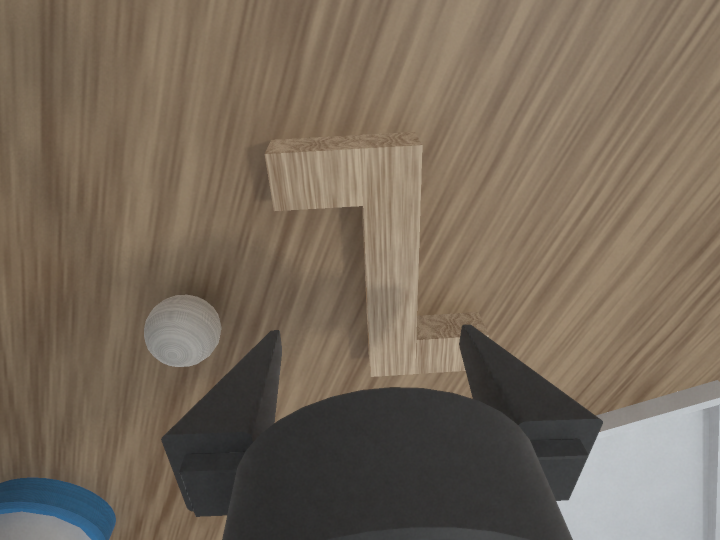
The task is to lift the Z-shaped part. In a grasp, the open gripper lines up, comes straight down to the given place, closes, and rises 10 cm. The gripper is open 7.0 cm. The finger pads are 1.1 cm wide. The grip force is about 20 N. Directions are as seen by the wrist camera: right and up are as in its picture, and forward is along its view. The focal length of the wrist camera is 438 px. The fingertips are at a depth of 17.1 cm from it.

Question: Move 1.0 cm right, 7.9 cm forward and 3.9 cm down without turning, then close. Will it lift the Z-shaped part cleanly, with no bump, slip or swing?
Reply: No.
